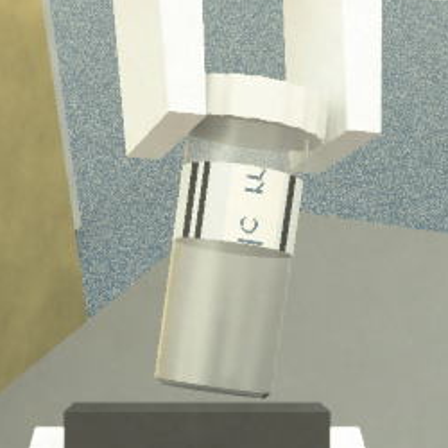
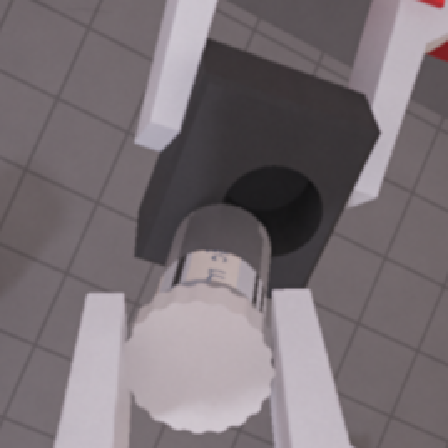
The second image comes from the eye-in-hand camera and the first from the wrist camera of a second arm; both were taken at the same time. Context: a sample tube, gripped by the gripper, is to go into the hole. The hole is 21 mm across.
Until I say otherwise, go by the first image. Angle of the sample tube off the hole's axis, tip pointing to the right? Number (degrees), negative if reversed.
-8

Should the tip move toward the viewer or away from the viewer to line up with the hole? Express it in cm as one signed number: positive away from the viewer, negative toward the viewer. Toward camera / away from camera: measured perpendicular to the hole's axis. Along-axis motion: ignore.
-1.00

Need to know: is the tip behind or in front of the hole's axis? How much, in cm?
1.00 cm behind

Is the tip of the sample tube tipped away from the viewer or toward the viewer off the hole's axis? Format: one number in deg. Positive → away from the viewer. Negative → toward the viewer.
3

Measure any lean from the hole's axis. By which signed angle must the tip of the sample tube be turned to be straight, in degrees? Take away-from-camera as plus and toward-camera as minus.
-3°

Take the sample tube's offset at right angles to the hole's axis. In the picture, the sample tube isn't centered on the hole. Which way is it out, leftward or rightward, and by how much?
Rightward, 7.2 mm

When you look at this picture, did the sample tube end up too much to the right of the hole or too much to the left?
right
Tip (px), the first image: [212, 390]
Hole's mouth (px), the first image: [169, 402]
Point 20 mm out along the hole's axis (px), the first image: [168, 277]
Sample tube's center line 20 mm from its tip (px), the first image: [229, 272]
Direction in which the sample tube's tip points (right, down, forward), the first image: [-0.14, 0.98, 0.10]
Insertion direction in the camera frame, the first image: [0.00, 1.00, 0.06]
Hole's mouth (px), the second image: [271, 212]
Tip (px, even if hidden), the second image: [222, 247]
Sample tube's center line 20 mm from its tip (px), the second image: [213, 290]
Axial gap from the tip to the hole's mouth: 0.21 cm
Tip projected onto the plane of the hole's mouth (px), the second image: [221, 242]
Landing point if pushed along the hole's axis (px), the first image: [212, 402]

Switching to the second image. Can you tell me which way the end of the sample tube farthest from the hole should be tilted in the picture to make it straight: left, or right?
Right

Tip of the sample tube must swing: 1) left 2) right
1
